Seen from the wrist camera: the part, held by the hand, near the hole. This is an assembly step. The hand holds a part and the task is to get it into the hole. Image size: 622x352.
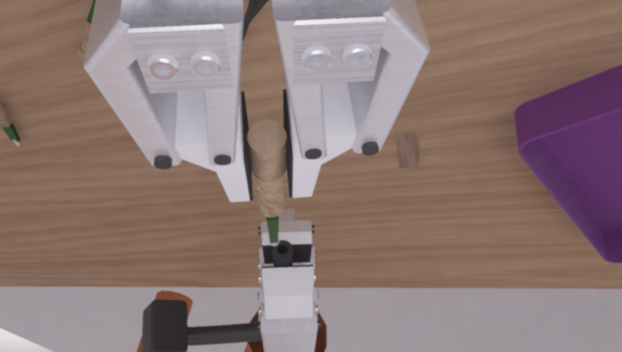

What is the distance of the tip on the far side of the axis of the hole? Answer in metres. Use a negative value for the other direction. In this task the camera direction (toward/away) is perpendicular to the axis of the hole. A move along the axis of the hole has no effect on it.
-0.0005

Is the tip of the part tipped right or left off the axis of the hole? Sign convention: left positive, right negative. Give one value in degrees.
0

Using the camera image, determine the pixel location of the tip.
(274, 241)

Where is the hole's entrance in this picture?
(282, 249)

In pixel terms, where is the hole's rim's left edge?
(277, 249)

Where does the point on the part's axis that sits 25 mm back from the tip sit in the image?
(272, 216)

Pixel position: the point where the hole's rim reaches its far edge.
(282, 244)

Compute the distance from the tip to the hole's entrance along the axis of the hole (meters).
0.0103

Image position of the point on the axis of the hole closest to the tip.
(282, 240)

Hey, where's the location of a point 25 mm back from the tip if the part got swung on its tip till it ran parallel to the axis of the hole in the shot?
(272, 216)

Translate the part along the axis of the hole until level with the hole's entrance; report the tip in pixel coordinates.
(274, 250)

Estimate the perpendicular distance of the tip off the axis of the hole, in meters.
0.0036
